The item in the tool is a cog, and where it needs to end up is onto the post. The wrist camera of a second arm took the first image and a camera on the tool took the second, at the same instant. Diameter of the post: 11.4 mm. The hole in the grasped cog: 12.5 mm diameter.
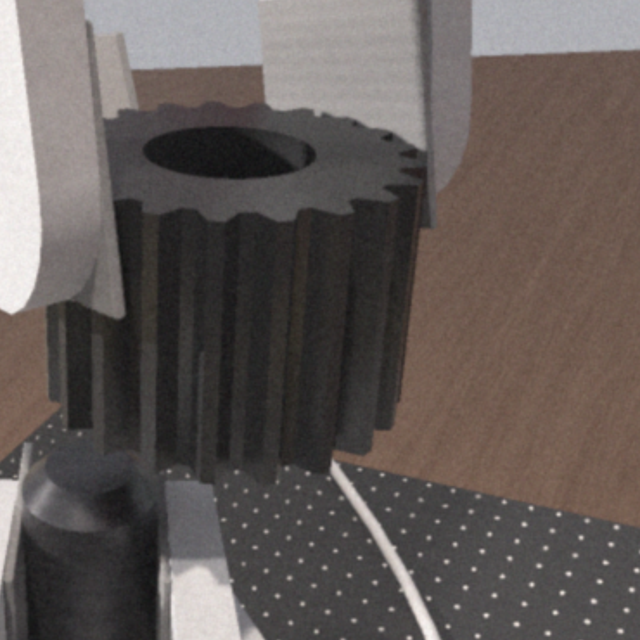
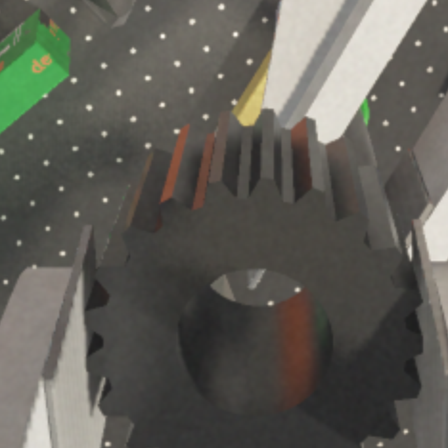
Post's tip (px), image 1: (89, 465)
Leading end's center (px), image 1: (219, 377)
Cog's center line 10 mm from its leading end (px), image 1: (224, 262)
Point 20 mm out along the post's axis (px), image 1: (86, 241)
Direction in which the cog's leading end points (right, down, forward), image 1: [0.01, 0.93, 0.36]
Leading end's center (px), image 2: (257, 245)
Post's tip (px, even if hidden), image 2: (346, 258)
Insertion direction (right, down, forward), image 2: [0.02, -0.15, 0.99]
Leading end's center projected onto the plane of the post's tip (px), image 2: (258, 212)
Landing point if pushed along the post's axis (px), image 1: (216, 464)

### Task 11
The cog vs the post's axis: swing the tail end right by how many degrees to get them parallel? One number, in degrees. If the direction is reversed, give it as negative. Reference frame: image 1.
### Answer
0

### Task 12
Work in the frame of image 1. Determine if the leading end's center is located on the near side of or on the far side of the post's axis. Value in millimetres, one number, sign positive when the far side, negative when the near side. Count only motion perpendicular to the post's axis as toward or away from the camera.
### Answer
1

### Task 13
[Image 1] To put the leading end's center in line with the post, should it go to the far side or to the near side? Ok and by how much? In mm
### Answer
1 mm to the near side

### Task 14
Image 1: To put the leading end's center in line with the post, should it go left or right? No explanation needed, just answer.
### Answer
Left

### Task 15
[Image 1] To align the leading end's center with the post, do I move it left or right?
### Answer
Left
